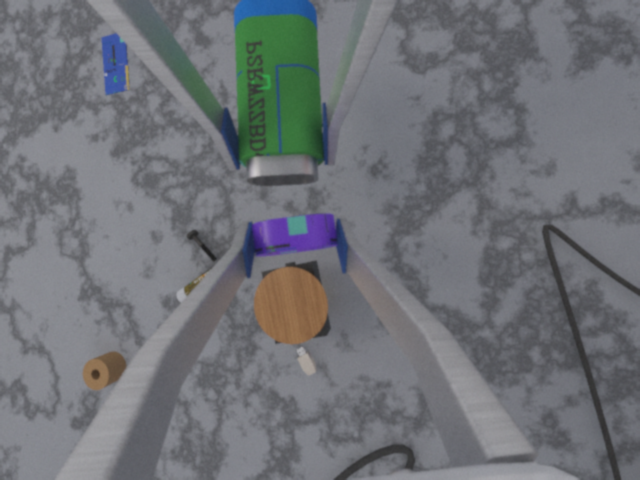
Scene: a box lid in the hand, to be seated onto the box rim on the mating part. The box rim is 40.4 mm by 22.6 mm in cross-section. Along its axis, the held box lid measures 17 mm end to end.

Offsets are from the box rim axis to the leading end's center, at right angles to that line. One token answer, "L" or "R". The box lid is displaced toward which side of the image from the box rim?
R

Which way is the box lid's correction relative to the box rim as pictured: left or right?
Left

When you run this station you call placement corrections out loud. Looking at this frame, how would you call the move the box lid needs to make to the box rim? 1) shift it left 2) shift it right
1

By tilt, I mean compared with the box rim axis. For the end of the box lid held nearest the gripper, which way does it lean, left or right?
right

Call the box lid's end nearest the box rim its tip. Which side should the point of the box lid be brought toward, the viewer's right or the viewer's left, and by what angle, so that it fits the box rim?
The viewer's right, 5°

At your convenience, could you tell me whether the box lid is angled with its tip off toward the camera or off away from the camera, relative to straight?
Away
